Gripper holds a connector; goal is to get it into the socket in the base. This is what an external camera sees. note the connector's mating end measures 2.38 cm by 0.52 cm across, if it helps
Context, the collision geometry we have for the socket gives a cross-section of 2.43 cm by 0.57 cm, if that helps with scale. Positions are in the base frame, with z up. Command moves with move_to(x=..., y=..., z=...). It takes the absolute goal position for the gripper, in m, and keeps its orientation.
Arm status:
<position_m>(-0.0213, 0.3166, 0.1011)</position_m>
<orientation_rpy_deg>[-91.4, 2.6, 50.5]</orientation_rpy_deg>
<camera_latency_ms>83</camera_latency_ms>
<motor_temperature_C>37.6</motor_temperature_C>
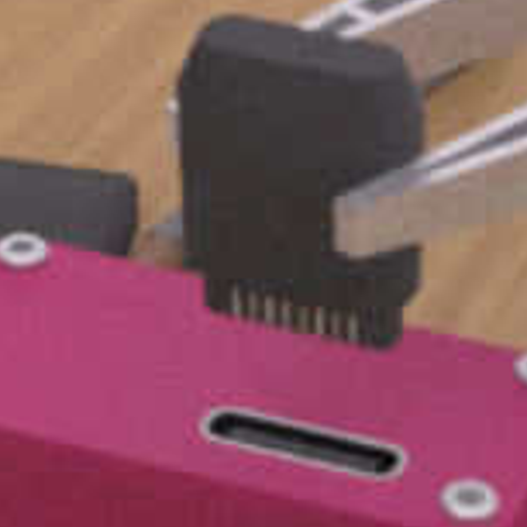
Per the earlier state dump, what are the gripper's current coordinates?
(-0.0213, 0.3166, 0.1011)

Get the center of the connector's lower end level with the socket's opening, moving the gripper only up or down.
move_to(x=-0.0213, y=0.3166, z=0.0834)
